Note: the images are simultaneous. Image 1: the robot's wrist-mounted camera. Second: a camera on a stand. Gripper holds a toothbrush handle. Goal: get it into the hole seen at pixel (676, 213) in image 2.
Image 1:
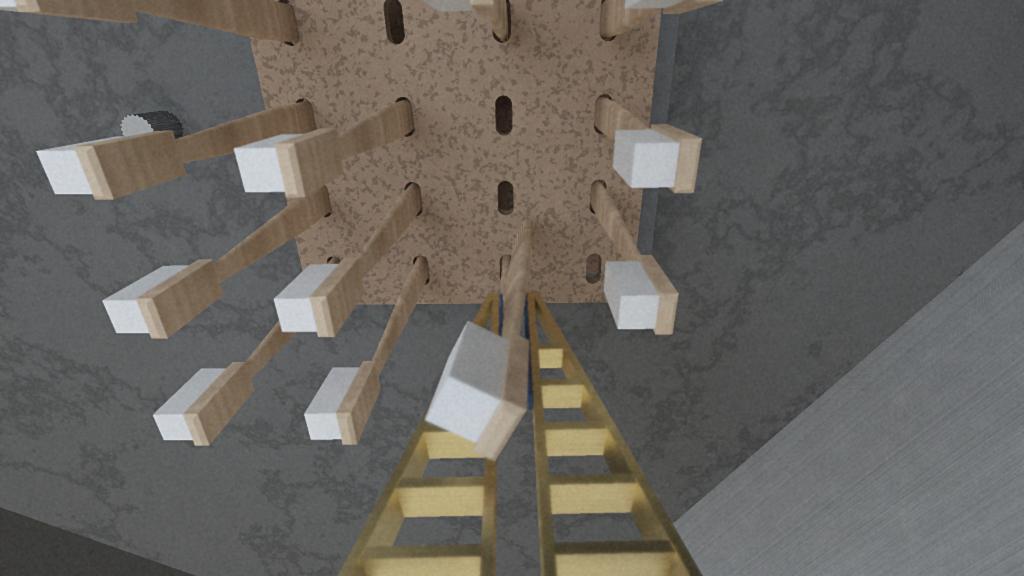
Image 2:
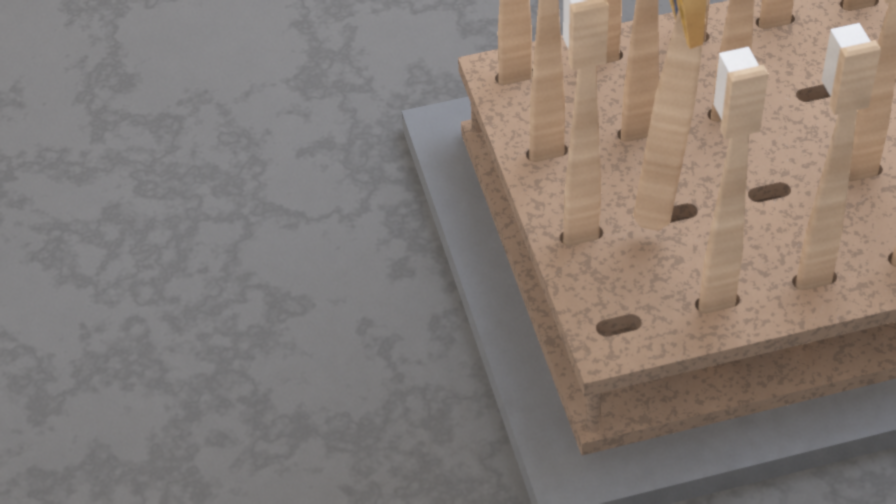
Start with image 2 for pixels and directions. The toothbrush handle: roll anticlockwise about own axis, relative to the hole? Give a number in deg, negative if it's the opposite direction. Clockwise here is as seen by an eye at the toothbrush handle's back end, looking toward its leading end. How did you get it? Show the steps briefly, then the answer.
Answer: Across its leading end, its midline runs from (638, 224) to (661, 228)
Matched to the hole, that would run from (639, 228) to (660, 224)
So it's rolled about 28° clockwise
=> -28
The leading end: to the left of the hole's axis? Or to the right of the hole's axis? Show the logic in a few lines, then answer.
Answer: Leading end at (650, 226), hole at (676, 213)
Gap along the axis ≈ 6.2 mm
Pushed straight in, it lands at (649, 238)
Its miss has a component of 24.8 px to the left
Scale that way ≈ 2.9 px/mm
Offset = 24.8 / 2.9 = 8.6 mm
=> Left
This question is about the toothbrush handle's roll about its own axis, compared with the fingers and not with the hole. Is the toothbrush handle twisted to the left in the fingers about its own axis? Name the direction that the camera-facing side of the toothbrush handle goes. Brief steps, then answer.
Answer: Across its leading end, its midline runs from (638, 224) to (661, 228)
Square in the fingers, that would run from (639, 228) to (660, 224)
So it's rolled about 28° to the left
=> Yes
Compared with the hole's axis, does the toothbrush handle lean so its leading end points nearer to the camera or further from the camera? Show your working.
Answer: If it were straight, the toothbrush handle would be seen about 41° from end-on
It's seen about 45° from end-on
Its back end leans 45 - 41 = 4° further from the camera, so its leading end points nearer to the camera
=> Nearer
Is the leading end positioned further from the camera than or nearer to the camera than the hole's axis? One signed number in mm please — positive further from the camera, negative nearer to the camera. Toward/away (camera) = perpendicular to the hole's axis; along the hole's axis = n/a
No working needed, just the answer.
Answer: -12.4
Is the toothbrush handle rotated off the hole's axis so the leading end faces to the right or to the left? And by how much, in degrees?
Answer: Left, 5°
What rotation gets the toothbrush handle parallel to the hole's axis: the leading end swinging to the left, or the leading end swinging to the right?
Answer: Right
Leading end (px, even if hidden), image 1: (524, 229)
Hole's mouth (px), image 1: (505, 198)
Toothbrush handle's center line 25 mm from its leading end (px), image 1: (522, 244)
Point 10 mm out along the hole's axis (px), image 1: (505, 204)
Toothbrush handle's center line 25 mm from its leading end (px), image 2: (660, 174)
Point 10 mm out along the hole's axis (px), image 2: (678, 194)
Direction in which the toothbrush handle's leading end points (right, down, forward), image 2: [-0.05, 0.69, 0.73]
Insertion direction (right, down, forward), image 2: [0.04, 0.64, 0.77]
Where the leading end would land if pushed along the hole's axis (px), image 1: (523, 225)
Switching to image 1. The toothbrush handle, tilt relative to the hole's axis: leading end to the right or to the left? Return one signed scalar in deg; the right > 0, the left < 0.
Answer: +2
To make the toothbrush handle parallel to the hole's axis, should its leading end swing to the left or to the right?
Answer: Left
